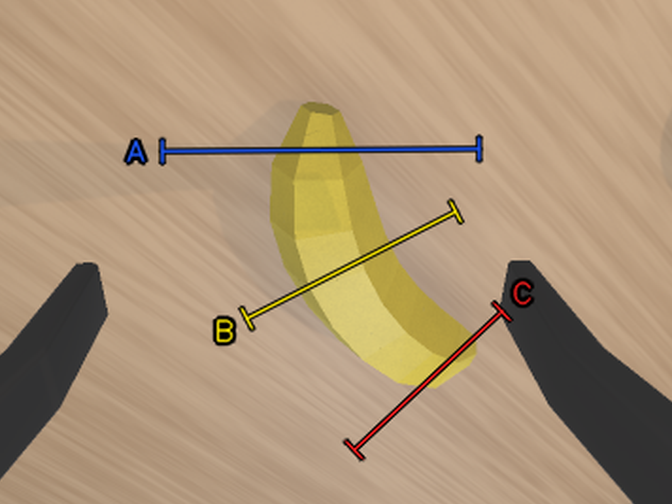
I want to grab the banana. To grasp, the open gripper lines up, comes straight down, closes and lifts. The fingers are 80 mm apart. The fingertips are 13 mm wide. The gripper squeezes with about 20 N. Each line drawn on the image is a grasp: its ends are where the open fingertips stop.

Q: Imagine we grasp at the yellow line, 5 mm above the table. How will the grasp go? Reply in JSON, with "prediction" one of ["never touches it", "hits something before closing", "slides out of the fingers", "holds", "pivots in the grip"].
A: {"prediction": "holds"}
